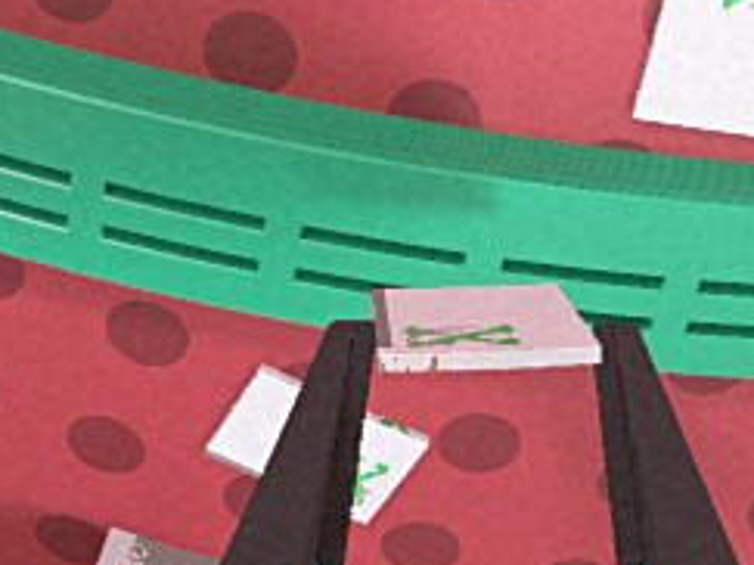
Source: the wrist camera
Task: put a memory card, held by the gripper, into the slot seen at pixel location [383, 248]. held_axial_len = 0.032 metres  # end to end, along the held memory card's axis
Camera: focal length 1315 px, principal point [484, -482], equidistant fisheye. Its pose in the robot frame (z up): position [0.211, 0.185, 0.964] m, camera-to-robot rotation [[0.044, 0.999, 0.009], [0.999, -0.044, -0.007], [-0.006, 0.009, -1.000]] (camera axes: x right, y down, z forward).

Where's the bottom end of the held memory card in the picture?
[464, 294]
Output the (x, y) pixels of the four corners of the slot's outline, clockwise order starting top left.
[302, 226], [466, 254], [463, 267], [300, 239]
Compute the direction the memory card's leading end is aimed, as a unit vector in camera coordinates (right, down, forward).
[-0.10, 0.34, 0.93]
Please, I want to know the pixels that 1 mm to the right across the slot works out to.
6.8
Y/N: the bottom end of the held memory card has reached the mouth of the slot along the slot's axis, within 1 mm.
no
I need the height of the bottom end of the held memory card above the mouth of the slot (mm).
21.3
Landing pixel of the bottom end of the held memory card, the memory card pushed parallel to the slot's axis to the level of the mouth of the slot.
[467, 215]
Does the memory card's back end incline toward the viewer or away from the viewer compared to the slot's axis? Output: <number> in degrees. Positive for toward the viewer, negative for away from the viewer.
21.0
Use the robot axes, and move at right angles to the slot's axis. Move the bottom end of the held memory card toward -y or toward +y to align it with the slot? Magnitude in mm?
12.6 mm -y
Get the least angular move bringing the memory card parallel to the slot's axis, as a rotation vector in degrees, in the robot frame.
[7, 20, 0]
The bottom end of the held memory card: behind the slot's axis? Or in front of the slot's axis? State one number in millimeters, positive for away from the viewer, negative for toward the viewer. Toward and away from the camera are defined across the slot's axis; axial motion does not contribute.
-7.3
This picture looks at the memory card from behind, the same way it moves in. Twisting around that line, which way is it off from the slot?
Counterclockwise.
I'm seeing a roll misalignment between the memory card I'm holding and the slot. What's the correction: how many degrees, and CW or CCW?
9.3° CW
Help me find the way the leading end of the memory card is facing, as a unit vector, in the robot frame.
[0.34, -0.13, -0.93]
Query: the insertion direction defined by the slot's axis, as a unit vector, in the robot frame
[0.00, 0.00, -1.00]
